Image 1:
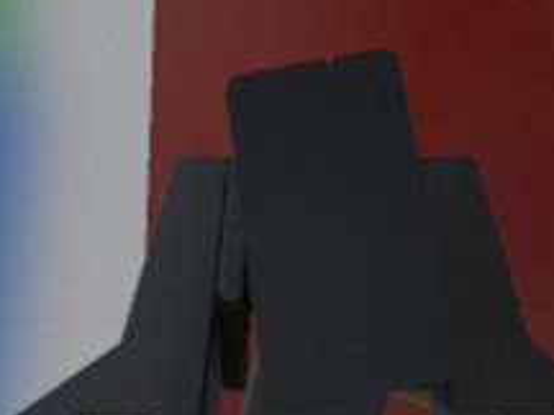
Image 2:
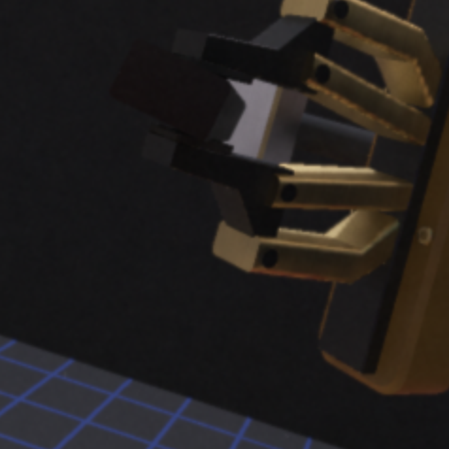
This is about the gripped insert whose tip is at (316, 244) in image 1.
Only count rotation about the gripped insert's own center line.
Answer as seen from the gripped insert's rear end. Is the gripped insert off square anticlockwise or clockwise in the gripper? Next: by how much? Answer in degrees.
10.0° anticlockwise
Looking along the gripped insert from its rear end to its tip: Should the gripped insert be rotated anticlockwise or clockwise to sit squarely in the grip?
Clockwise
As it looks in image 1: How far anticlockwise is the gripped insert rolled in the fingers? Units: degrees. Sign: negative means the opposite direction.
10.0
